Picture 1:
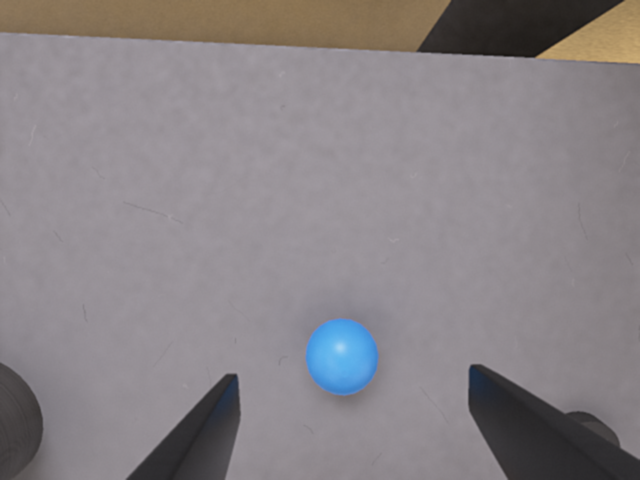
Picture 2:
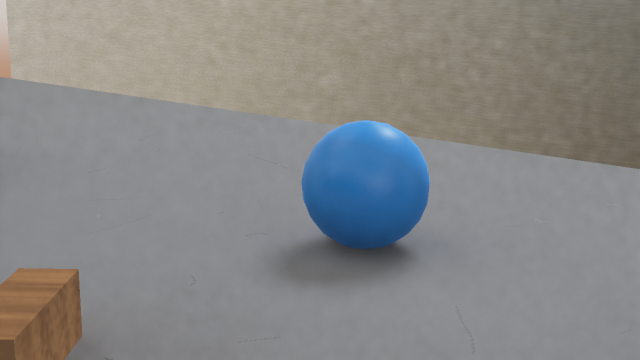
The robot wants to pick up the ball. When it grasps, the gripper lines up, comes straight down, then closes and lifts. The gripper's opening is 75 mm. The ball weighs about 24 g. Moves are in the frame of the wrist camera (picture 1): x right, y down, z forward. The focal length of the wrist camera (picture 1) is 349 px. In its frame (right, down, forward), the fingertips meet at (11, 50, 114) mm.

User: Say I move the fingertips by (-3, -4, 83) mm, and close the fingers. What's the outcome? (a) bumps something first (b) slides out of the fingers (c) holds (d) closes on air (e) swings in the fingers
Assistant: b

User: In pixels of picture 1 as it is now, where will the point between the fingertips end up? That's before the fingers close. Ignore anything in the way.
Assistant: (334, 320)
